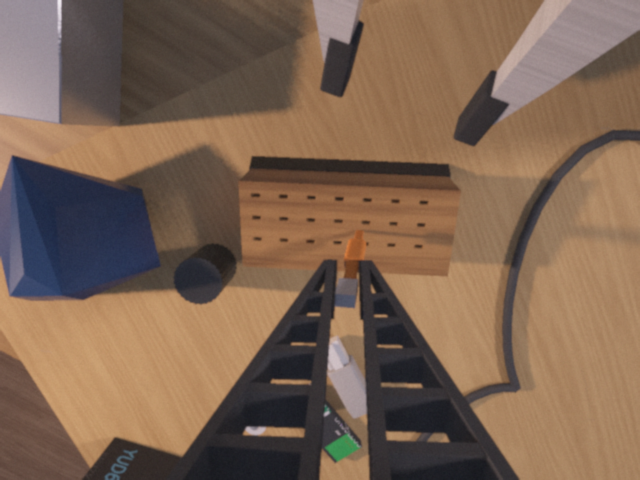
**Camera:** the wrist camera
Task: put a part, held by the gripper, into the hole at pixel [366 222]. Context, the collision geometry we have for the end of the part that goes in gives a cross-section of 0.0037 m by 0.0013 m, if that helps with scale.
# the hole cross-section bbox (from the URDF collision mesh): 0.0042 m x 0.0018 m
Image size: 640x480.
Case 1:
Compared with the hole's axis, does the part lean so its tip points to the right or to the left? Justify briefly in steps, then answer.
Tip at [359, 231]
50 mm back along its center line: [347, 287]
If it were straight, that would be at [362, 281]
The difference has a component of 15.1 px to the left
At about 2.81 px/mm, that's 15.1 / 2.81 = 5.4 mm
Its tail end leans asin(5.4 / 50) = 6° that way, so its tip points to the right
Answer: right
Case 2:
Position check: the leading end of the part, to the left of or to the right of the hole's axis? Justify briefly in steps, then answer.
Tip at [359, 231], hole at [366, 222]
Gap along the axis ≈ 1.2 mm
Pushed straight in, it lands at [359, 230]
Its miss has a component of 6.8 px to the left
Scale that way ≈ 2.17 px/mm
Offset = 6.8 / 2.17 = 3.1 mm
Answer: left
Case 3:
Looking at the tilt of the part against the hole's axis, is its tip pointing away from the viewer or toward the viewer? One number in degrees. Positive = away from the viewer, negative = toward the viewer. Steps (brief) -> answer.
Tip at [359, 231]
50 mm back along its center line: [347, 287]
If it were straight, that would be at [362, 281]
The difference has a component of 5.5 px away from the viewer
At about 2.5 px/mm, that's 5.5 / 2.5 = 2.2 mm
Its tail end leans asin(2.2 / 50) = 3° that way, so its tip points toward the viewer
Answer: -3
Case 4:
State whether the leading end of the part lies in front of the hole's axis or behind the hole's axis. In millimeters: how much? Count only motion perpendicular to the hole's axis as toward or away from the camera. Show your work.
Tip at [359, 231], hole at [366, 222]
Gap along the axis ≈ 1.2 mm
Pushed straight in, it lands at [359, 230]
Its miss has a component of 7.3 px away from the viewer
Scale that way ≈ 2.03 px/mm
Offset = 7.3 / 2.03 = 3.6 mm
Answer: 3.6 mm behind
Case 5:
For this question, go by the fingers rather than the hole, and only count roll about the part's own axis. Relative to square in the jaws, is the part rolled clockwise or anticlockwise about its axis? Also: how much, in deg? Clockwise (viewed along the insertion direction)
Can't tell exactly from this view: probably between 10° clockwise and 21° anticlockwise. A closer look or another angle would help.
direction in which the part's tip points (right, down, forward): [0.15, -0.43, 0.89]
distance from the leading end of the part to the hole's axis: 4.8 mm
